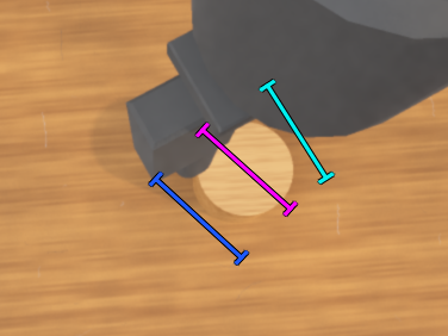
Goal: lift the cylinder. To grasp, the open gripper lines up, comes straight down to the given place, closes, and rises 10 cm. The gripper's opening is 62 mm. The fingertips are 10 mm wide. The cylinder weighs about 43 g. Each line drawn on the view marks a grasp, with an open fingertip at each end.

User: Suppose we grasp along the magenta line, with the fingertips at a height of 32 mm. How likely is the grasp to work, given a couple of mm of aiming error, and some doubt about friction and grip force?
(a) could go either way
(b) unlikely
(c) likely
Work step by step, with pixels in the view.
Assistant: Open fingertips: (202, 130) and (290, 208)
Way in: clear.
The fingers overlap it by 5 mm from their tips.
Width at the pads: 48 mm
Once gripped, the pads press on it head-on.
Weight: about 43 g
Center of mass: (239, 175), 2 mm horizontally from the middle of where it's gripped
The pads can hold that.
Answer: c
